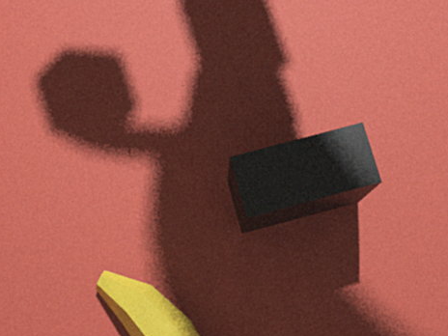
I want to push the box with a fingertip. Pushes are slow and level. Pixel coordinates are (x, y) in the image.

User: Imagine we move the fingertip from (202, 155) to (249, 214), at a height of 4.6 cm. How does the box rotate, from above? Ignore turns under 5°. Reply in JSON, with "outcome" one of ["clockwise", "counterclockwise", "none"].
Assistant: {"outcome": "counterclockwise"}
